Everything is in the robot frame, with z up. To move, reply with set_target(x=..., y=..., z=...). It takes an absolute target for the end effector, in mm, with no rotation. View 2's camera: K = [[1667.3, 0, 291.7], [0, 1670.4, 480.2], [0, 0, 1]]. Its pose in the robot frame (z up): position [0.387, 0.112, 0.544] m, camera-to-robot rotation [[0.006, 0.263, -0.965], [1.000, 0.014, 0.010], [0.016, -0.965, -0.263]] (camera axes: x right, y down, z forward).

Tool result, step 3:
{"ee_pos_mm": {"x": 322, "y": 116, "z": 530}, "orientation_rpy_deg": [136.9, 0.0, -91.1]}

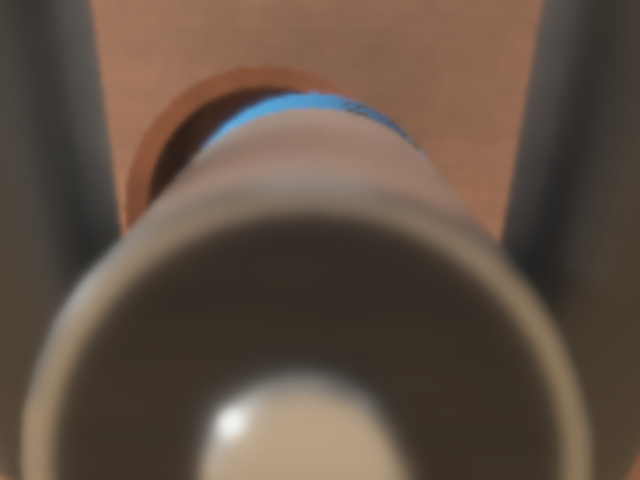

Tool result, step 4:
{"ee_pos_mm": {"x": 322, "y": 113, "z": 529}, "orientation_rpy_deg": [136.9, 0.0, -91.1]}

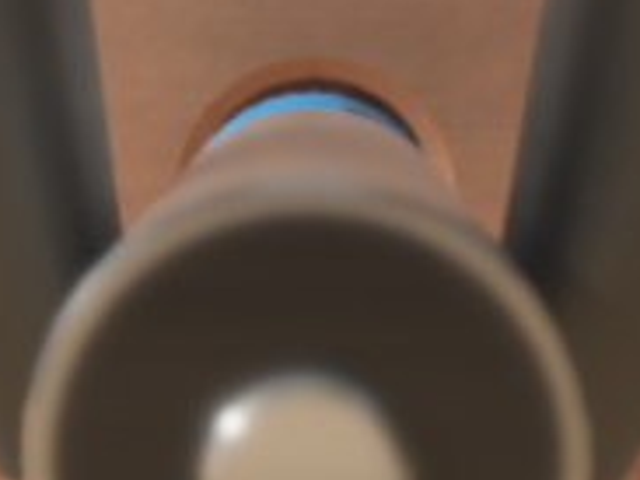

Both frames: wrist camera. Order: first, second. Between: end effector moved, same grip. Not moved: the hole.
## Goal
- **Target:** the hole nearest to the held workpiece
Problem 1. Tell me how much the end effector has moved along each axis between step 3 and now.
{"x": 0, "y": -3, "z": -1}
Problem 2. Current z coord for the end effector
529
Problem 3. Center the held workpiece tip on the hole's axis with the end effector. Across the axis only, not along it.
set_target(x=322, y=113, z=529)
